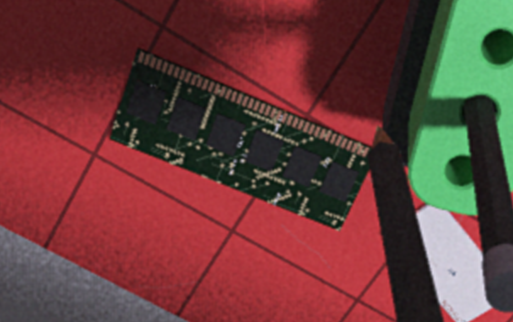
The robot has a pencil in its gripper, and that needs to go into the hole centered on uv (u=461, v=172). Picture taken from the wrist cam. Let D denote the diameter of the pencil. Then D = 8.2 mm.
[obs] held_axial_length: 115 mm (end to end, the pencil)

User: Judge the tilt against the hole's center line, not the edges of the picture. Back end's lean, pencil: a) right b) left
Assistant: a
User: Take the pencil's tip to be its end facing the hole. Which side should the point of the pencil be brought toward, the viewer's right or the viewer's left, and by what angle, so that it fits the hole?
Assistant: The viewer's right, 7°
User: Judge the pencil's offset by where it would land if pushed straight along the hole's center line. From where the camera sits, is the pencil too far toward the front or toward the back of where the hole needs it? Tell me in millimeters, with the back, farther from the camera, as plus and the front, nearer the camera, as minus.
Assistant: -17.1 mm
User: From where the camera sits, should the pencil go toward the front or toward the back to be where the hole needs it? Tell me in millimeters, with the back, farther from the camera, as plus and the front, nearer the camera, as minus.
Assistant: +17.1 mm
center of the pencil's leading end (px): (378, 127)
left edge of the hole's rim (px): (444, 172)
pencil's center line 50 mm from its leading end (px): (399, 225)
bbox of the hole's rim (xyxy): [444, 156, 478, 187]
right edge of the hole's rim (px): (478, 171)
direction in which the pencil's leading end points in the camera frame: [-0.12, -0.51, 0.85]
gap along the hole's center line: 10.8 mm
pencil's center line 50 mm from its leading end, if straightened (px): (369, 228)
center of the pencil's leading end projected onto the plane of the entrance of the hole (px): (380, 110)
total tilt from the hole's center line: 7°
